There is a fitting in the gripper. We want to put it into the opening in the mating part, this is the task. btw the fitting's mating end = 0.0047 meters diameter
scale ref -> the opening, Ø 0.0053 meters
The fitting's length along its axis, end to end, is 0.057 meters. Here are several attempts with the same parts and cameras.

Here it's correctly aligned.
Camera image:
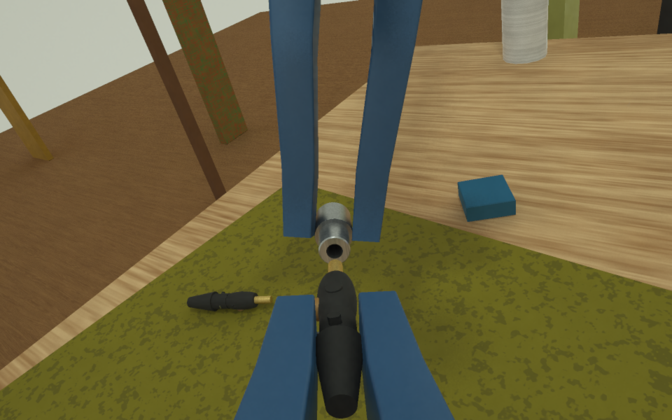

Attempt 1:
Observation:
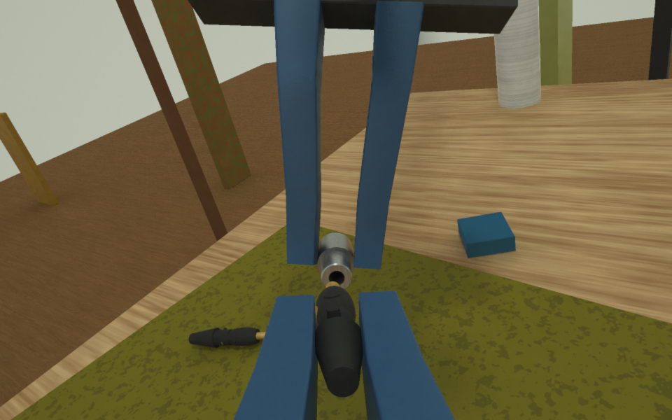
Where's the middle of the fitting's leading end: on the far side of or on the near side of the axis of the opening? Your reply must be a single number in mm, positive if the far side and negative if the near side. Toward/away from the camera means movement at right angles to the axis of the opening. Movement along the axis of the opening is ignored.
-2
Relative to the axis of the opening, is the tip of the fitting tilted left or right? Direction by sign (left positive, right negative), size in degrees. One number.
2
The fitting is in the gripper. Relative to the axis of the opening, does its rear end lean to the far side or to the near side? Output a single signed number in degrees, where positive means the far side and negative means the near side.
-8
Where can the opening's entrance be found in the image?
[336, 278]
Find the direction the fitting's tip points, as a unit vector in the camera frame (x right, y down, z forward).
[-0.04, -0.16, 0.99]
